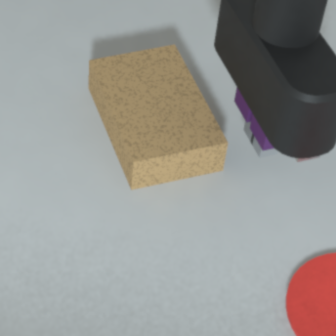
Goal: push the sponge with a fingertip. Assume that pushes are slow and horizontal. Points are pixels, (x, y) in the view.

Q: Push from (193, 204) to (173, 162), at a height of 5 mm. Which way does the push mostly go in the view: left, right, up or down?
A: up

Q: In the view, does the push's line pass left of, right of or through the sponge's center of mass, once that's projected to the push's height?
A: Through it

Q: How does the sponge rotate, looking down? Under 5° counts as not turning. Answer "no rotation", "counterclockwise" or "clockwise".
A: no rotation
